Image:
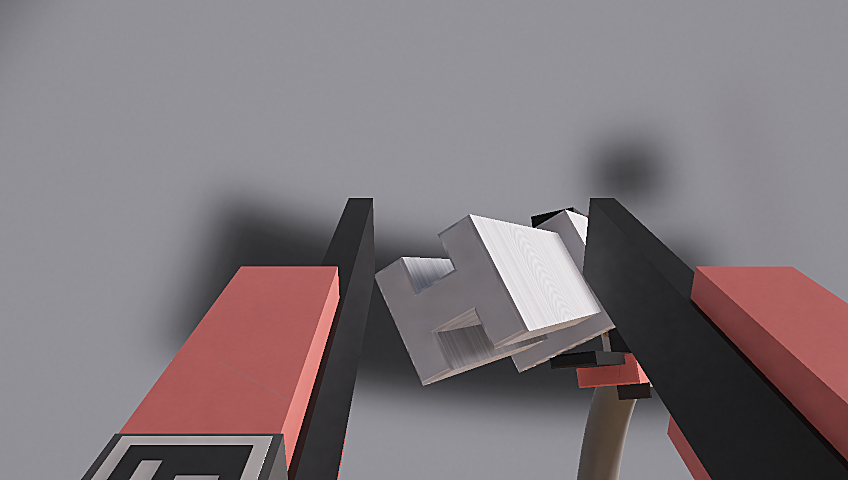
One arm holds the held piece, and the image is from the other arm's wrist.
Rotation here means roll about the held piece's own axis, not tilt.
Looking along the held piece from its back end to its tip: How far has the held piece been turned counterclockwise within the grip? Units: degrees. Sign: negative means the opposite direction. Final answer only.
-19
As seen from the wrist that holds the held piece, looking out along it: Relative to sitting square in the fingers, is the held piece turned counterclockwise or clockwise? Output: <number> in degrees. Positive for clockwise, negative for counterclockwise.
19
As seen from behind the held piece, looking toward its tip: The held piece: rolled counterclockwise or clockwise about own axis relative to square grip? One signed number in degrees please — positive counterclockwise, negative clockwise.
-19
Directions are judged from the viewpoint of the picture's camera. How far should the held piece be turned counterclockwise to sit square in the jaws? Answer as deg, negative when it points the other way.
-19
